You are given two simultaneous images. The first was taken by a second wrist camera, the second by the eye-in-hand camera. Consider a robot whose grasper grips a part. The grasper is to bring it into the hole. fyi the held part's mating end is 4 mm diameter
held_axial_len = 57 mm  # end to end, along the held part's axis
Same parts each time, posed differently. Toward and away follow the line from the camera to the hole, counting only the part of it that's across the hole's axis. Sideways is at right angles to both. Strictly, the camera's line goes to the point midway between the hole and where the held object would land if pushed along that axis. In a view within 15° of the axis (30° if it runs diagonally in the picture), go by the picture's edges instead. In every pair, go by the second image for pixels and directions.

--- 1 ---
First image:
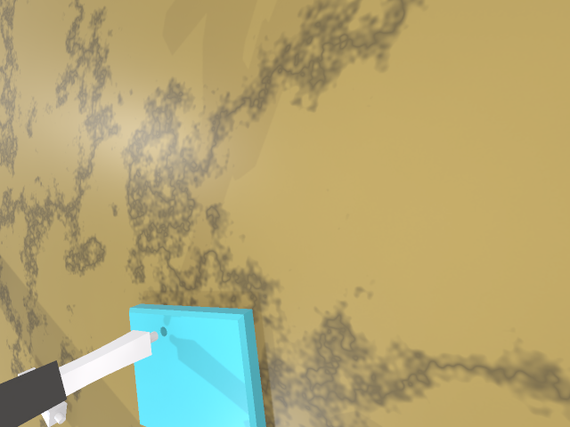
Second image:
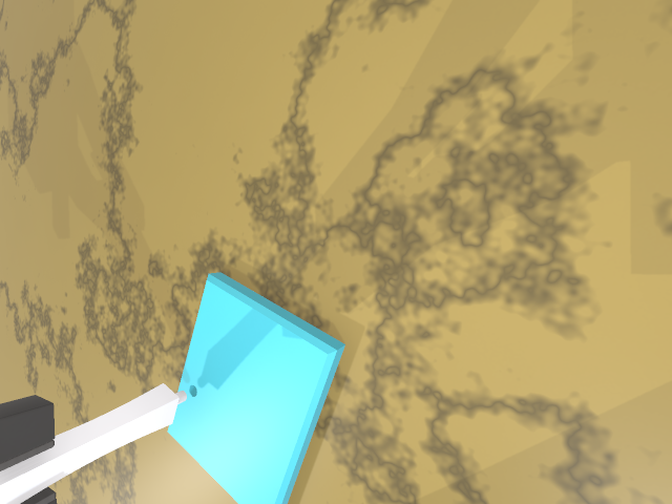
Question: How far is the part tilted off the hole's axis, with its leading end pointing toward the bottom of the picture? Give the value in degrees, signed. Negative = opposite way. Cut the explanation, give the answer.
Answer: 0
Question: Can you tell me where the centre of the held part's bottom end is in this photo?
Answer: (183, 395)
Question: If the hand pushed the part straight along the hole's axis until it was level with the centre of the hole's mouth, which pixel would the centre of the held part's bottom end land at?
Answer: (193, 390)

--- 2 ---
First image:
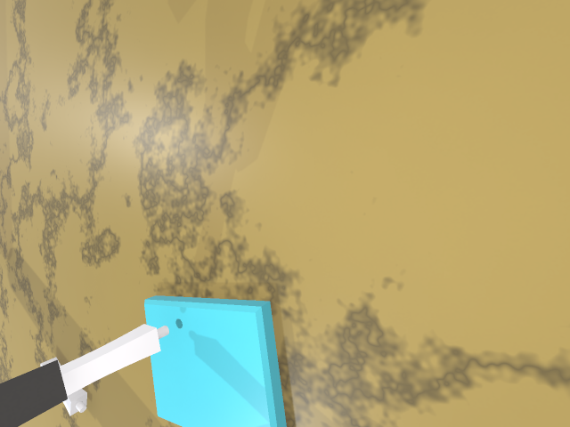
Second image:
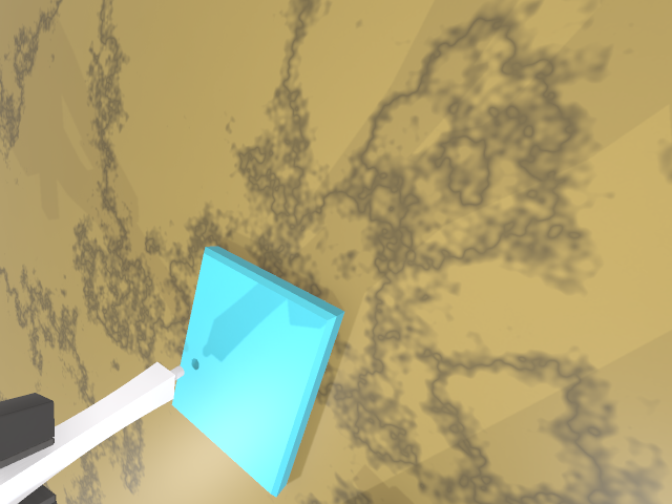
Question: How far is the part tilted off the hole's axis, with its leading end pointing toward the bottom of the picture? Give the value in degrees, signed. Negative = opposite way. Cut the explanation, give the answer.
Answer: -8
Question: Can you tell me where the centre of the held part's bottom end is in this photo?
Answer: (180, 370)
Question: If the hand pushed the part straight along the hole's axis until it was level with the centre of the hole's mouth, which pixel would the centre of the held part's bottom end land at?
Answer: (195, 364)

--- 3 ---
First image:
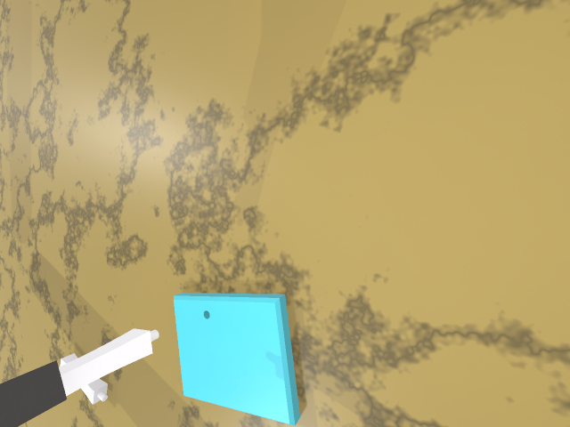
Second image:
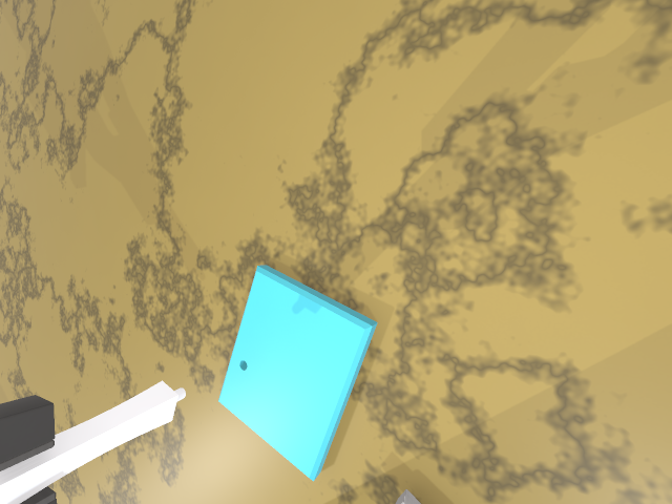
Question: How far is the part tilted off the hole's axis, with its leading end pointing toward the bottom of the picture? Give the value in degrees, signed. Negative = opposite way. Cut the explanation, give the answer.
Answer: -1
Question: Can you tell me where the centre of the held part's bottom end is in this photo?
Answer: (182, 392)
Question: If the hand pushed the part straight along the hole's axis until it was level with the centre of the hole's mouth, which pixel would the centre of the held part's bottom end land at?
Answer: (239, 365)

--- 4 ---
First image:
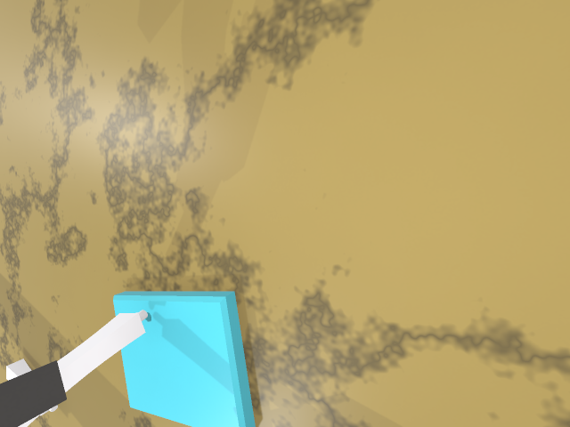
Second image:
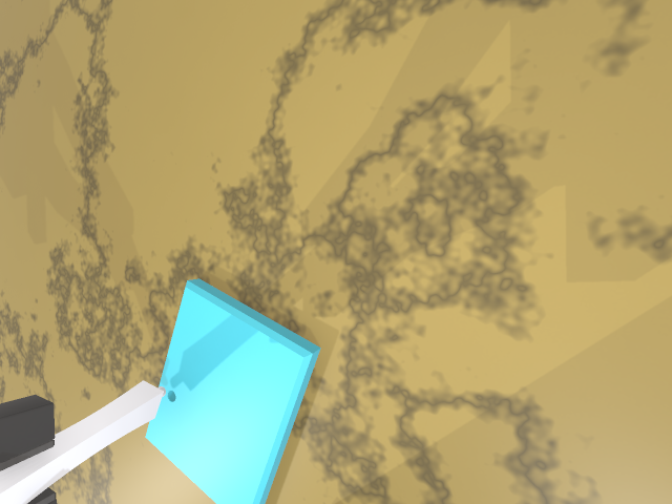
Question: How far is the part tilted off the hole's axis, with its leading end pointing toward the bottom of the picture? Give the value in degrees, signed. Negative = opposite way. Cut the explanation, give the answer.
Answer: -6
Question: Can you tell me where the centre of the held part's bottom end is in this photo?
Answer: (161, 391)
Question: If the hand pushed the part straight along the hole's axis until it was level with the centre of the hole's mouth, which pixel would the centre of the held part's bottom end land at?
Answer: (167, 388)

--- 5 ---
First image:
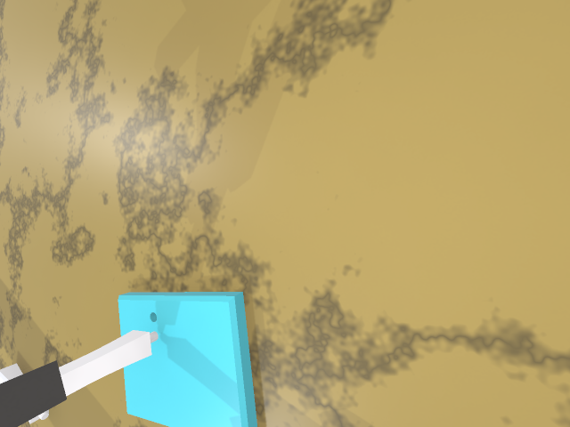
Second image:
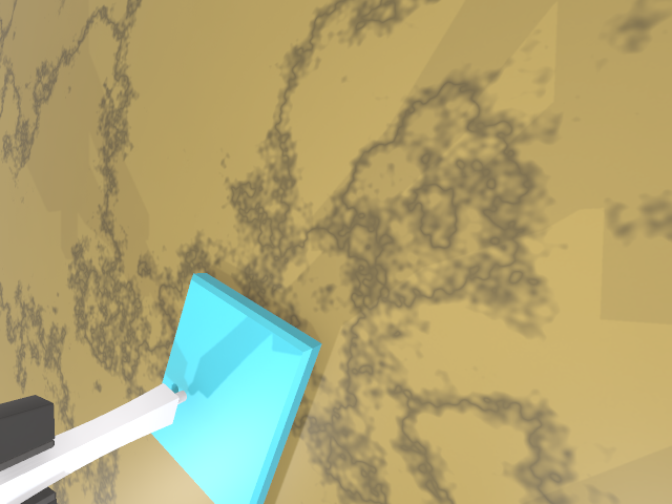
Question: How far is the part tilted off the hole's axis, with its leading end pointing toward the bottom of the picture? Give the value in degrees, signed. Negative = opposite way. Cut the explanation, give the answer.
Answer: -2
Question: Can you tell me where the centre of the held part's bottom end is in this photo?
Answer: (183, 395)
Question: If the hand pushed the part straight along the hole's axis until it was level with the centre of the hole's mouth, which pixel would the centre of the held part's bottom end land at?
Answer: (187, 393)

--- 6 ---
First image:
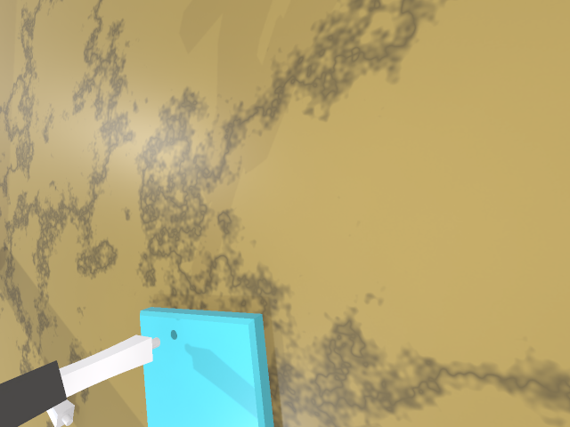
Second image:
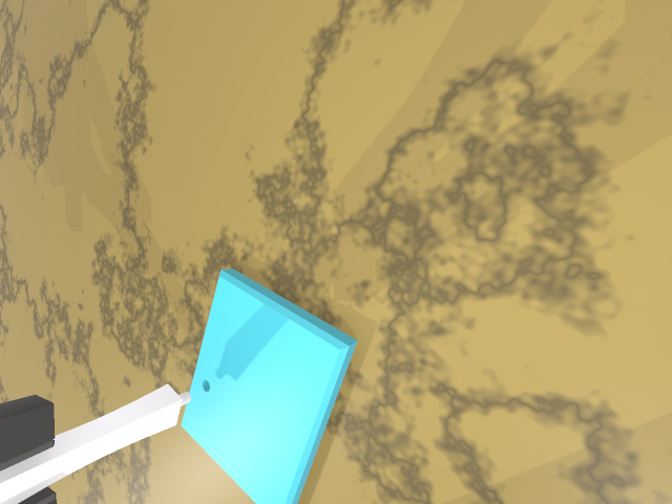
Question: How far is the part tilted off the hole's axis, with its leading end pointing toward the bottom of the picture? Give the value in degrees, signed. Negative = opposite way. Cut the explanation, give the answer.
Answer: 1
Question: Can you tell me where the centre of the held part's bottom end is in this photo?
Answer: (188, 396)
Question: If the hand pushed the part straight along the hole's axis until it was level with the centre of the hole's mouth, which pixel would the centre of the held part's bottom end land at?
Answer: (205, 388)
